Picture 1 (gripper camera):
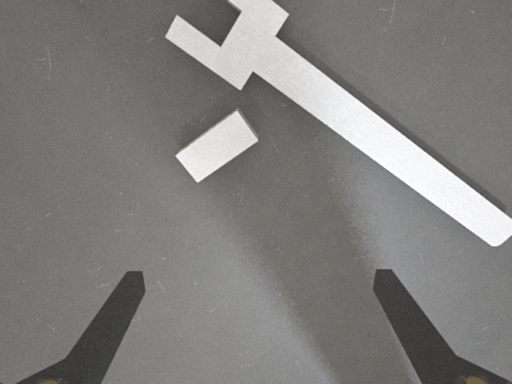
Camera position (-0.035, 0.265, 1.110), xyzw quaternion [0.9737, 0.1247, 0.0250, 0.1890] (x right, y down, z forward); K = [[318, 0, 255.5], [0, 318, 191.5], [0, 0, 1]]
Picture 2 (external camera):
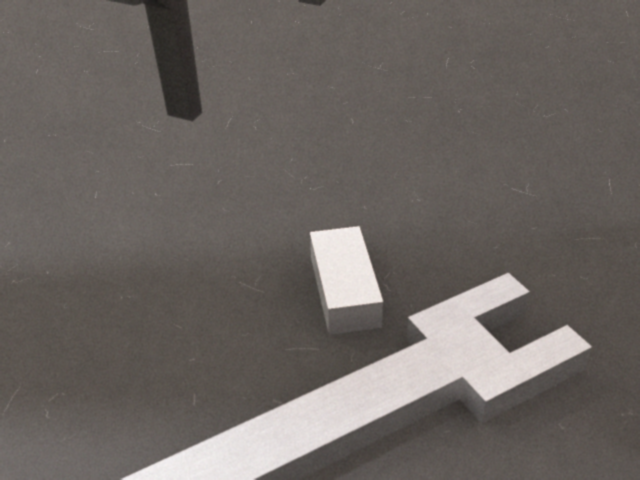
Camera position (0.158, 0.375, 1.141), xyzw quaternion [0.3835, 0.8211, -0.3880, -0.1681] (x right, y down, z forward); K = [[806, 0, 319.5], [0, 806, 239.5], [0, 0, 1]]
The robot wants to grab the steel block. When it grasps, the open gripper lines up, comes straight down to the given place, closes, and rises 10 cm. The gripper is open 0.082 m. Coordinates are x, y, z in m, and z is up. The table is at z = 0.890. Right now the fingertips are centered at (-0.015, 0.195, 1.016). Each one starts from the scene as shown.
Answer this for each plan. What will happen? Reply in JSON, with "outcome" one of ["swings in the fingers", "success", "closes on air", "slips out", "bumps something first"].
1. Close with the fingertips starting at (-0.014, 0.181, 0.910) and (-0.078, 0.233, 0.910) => {"outcome": "closes on air"}
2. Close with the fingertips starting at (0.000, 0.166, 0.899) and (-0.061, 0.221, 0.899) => {"outcome": "success"}
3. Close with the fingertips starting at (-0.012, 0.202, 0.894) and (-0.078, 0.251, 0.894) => {"outcome": "success"}
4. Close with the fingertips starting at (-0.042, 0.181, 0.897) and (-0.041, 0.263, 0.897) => {"outcome": "bumps something first"}
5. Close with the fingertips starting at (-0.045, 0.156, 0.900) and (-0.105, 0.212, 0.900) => {"outcome": "closes on air"}
